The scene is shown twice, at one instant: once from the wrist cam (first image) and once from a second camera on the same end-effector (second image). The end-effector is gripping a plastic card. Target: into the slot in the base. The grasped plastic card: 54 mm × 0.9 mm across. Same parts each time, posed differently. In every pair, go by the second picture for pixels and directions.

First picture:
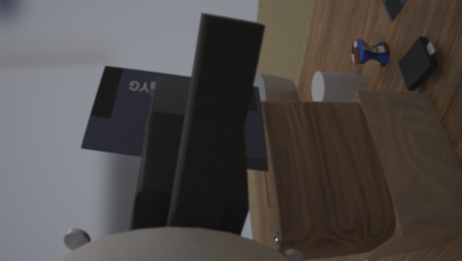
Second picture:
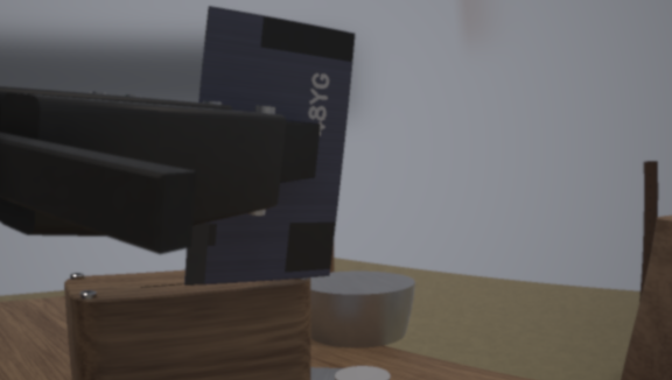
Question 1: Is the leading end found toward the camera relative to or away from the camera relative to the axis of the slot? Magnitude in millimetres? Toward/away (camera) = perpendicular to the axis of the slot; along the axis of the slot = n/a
toward, 15.4 mm
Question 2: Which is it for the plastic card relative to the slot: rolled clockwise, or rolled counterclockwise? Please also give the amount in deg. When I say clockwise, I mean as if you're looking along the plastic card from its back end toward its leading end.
counterclockwise, 2°
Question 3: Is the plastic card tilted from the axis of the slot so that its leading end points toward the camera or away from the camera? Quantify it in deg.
away, 7°
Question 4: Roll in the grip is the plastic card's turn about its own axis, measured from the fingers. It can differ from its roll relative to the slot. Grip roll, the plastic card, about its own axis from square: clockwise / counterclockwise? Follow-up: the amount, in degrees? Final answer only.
clockwise, 30°
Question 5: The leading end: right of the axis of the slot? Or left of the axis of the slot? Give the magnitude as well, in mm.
right, 16.0 mm
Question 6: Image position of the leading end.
(261, 281)
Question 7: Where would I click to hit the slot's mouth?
(215, 281)
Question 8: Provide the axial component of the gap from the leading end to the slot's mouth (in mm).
3.0 mm

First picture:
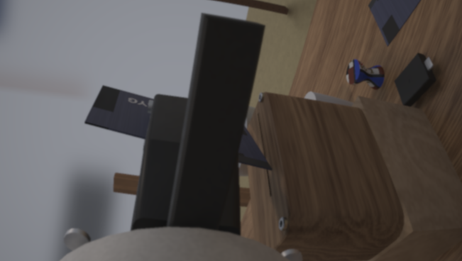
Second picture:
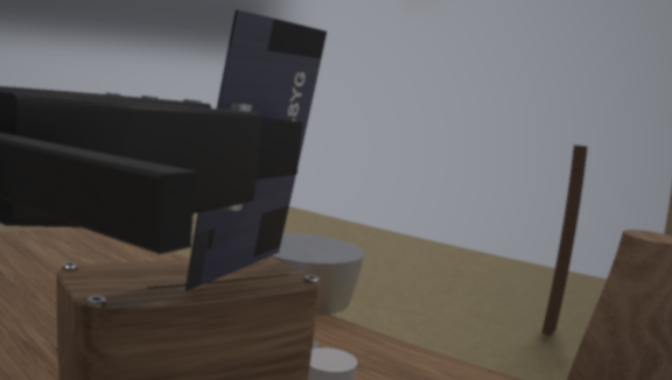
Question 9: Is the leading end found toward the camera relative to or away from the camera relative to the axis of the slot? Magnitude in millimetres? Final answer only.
away, 7.2 mm
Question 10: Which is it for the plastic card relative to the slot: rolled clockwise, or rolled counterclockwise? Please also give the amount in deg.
counterclockwise, 24°
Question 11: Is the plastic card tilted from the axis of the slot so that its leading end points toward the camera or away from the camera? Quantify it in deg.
away, 8°
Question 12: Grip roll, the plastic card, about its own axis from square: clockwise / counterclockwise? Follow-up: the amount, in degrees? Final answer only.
0°
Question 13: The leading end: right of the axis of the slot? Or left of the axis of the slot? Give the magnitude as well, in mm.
right, 4.3 mm
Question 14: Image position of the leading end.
(236, 270)
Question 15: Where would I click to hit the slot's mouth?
(223, 281)
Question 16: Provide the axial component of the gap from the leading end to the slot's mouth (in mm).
2.2 mm

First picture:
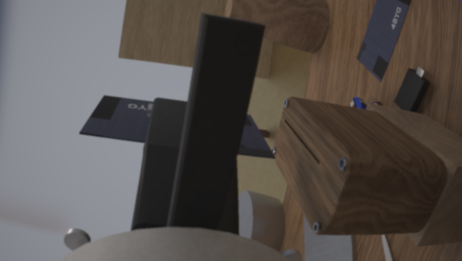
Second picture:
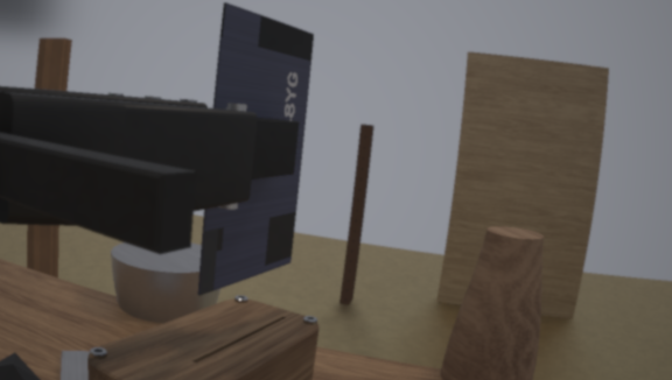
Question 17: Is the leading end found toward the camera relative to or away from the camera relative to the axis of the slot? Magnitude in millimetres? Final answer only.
0.0 mm
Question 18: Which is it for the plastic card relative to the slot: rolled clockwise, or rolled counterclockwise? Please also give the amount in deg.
0°
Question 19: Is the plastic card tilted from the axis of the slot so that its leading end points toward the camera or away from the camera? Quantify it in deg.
0°
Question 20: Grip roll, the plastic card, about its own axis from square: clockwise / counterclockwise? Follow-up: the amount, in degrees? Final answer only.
0°
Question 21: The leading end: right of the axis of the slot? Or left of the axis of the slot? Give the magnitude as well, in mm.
0.0 mm
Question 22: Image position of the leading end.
(249, 277)
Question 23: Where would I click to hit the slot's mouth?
(244, 337)
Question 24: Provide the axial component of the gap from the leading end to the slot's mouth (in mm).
22.3 mm

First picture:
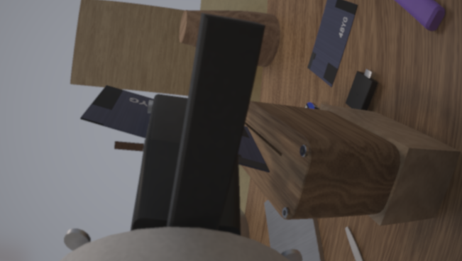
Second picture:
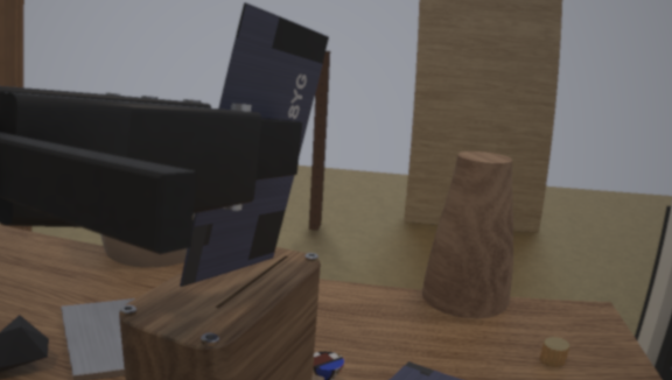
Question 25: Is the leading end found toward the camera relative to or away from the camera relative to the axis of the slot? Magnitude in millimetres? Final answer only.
toward, 16.5 mm
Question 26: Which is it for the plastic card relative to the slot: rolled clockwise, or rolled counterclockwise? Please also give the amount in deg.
clockwise, 5°
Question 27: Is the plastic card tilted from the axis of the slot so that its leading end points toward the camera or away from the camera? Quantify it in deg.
toward, 2°
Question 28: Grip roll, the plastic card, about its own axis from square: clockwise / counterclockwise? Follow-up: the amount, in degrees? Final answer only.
counterclockwise, 1°
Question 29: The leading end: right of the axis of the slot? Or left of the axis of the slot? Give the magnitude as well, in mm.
left, 8.7 mm
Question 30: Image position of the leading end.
(231, 271)
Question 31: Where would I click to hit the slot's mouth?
(255, 279)
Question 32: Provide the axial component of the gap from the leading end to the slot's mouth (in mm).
10.6 mm
